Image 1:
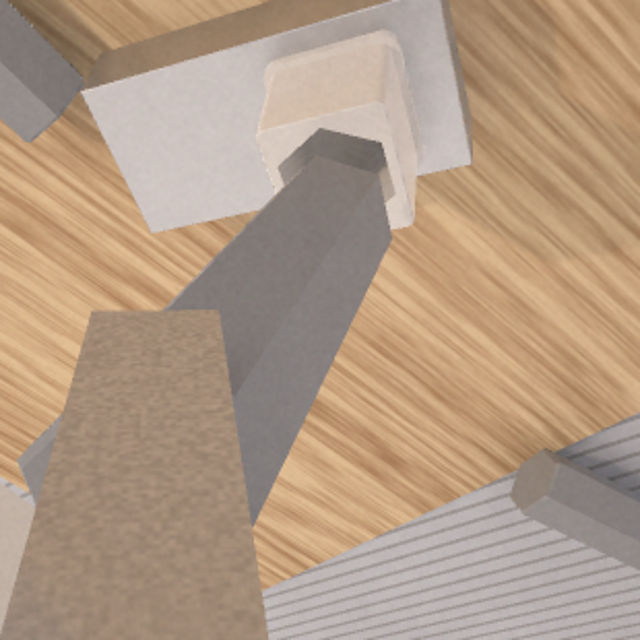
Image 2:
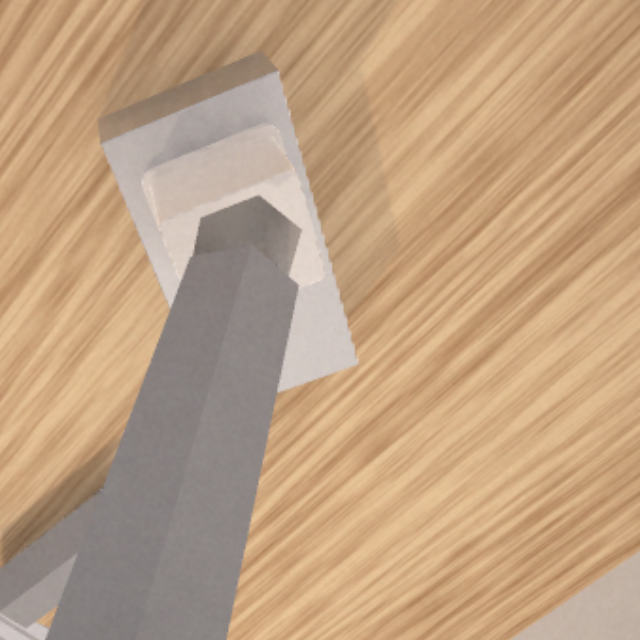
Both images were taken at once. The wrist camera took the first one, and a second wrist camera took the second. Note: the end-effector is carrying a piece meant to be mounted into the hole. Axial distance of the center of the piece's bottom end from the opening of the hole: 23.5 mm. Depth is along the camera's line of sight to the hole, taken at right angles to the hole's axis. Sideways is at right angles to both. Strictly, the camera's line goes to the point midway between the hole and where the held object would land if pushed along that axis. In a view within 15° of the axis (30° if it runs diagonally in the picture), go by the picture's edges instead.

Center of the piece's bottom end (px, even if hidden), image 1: (332, 217)
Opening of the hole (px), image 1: (336, 180)
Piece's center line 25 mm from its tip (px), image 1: (308, 250)
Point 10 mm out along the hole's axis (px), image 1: (333, 203)
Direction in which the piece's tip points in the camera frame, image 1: [0.31, -0.46, 0.83]
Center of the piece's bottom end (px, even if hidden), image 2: (238, 293)
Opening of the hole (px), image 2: (244, 251)
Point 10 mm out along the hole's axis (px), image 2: (252, 268)
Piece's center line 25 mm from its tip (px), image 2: (218, 360)
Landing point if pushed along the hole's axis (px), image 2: (222, 251)
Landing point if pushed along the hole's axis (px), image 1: (340, 160)
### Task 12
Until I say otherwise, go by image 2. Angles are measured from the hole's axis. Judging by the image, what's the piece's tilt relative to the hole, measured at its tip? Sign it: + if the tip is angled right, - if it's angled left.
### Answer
20.9°
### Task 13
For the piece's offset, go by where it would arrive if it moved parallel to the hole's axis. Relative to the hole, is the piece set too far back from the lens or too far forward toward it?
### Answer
Too far forward toward the lens, 2.6 mm.
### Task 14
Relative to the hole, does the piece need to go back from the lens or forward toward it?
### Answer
Back from the lens, 2.6 mm.
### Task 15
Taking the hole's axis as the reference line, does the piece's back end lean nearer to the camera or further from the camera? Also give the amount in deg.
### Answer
Further, 0.6 deg
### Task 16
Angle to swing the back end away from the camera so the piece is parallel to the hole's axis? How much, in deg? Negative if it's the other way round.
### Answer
-0.6
